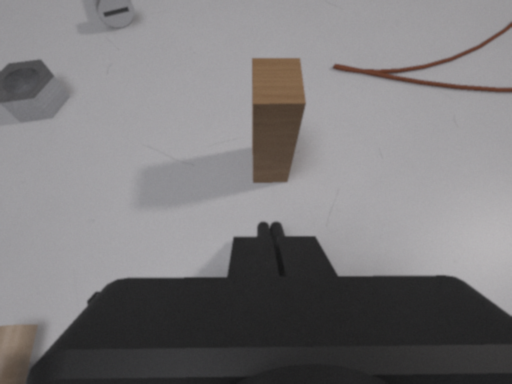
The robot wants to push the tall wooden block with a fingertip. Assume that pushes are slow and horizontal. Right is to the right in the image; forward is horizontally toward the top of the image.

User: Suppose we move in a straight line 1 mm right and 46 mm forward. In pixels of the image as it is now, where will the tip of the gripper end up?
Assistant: (270, 167)

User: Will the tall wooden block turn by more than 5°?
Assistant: No.
